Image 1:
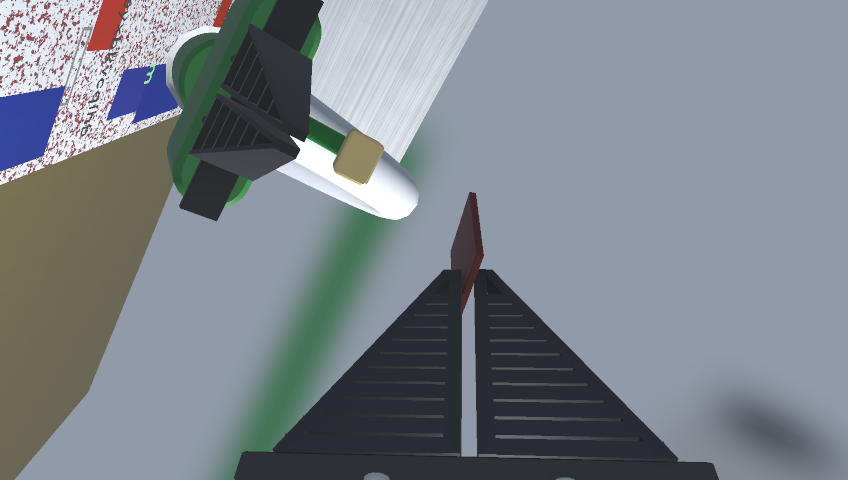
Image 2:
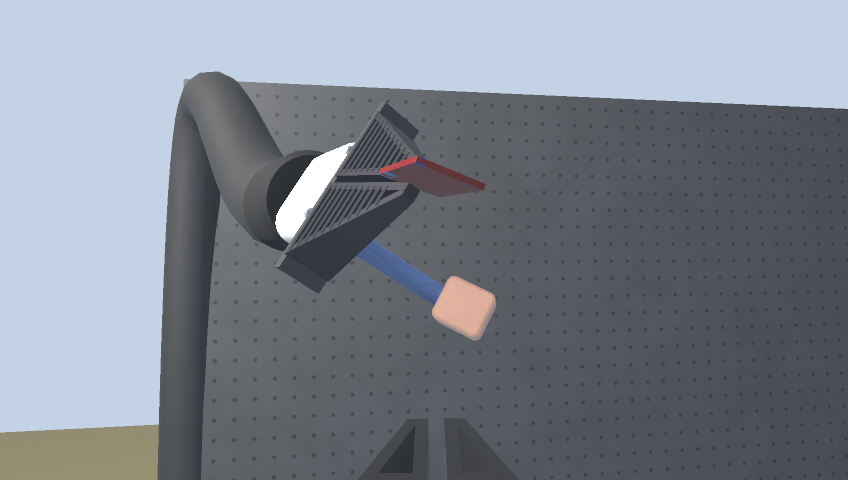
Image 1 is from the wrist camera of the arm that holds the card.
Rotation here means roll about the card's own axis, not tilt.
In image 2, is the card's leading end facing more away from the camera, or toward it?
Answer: Toward
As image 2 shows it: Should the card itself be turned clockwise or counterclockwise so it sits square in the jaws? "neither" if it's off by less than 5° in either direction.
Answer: Clockwise
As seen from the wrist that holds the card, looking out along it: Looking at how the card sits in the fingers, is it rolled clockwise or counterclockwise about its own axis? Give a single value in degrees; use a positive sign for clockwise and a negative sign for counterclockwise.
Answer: +15.7
